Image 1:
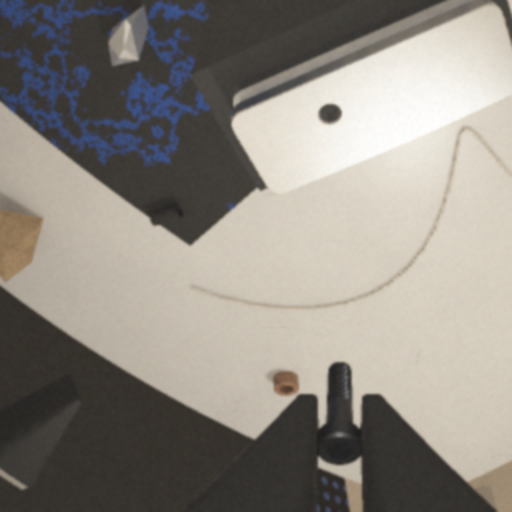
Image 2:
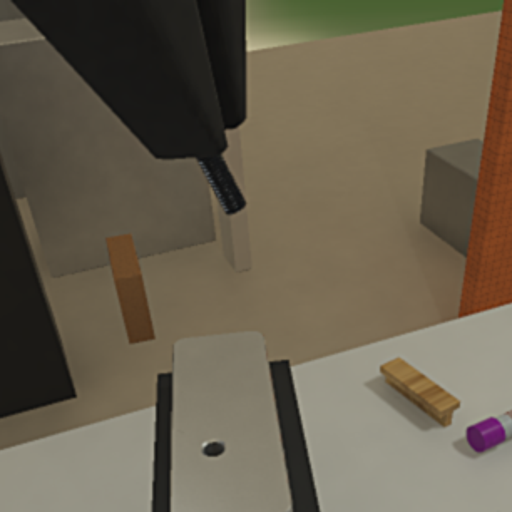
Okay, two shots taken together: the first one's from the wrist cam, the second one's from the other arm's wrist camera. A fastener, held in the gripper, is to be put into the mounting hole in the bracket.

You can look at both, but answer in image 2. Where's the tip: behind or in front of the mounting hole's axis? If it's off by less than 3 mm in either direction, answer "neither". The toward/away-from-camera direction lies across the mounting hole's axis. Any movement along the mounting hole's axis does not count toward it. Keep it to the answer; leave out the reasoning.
In front

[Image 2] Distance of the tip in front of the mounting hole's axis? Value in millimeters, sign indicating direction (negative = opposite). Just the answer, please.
13.5

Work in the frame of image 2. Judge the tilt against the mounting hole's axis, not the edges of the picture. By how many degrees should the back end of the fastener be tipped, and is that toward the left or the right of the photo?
21°, toward the right.

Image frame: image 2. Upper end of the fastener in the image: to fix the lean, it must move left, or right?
right

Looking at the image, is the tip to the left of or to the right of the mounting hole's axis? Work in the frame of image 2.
Right
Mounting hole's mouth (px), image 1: (330, 114)
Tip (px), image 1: (339, 370)
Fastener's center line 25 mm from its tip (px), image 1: (339, 450)
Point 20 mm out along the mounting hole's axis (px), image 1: (338, 148)
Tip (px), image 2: (236, 208)
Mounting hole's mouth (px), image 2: (213, 448)
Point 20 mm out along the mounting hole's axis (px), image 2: (204, 395)
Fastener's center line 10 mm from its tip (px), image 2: (212, 164)
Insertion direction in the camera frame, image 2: [0.05, 0.75, 0.66]
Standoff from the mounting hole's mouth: 78.0 mm
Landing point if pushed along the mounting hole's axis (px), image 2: (262, 474)
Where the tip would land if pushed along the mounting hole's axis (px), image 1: (308, 164)
